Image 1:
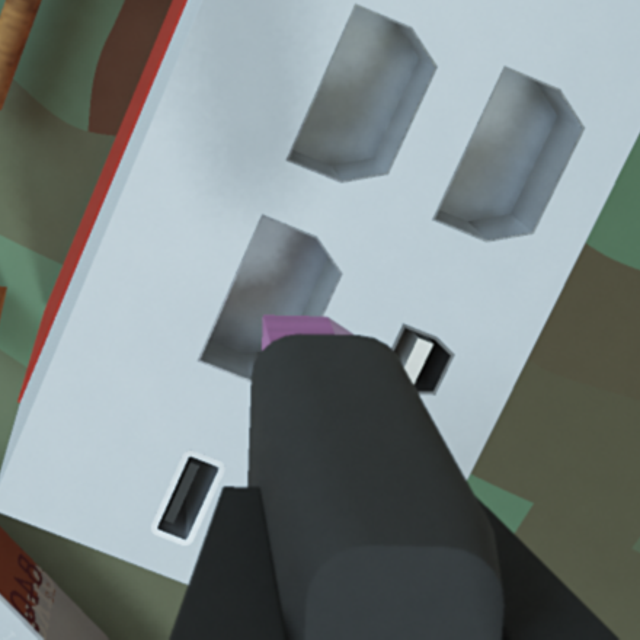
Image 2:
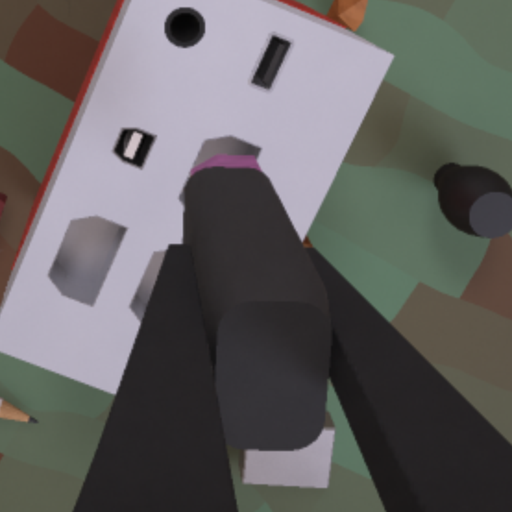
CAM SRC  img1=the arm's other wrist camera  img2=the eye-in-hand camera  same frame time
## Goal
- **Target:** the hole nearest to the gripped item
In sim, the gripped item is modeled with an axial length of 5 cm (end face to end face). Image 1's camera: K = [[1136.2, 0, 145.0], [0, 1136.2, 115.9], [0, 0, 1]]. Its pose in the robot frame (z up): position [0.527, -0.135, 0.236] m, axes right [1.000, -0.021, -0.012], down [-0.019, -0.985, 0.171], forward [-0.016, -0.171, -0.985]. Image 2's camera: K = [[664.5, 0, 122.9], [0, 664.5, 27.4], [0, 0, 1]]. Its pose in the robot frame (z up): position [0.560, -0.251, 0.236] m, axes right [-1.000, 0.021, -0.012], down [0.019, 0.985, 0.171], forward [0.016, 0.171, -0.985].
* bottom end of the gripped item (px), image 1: (312, 403)
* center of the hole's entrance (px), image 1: (274, 306)
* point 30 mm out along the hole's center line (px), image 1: (301, 396)
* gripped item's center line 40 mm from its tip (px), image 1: (375, 600)
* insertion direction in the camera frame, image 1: [0.01, -0.17, 0.99]
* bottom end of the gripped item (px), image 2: (220, 205)
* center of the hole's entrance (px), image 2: (217, 179)
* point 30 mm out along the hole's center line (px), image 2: (236, 241)
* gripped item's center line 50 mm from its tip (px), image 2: (271, 376)
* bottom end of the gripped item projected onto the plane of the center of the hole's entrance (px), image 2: (207, 163)
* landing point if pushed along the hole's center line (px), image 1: (290, 334)
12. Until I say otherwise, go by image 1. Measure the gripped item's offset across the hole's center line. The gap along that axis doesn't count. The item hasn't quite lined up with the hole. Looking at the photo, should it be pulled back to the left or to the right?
It should be pulled back to the left.
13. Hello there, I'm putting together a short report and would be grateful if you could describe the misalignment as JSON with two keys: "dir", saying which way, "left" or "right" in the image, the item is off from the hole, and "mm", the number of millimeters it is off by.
{"dir": "right", "mm": 1.1}
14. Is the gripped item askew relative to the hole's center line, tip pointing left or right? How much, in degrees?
0°
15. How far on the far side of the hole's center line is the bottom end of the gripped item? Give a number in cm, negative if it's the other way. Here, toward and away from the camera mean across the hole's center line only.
0.45
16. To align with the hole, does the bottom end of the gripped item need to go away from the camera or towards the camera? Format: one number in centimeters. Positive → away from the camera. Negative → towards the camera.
-0.45
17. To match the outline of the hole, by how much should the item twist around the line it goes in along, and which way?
Clockwise, 21°.
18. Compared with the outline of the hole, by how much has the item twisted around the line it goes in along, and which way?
Anticlockwise, 21°.
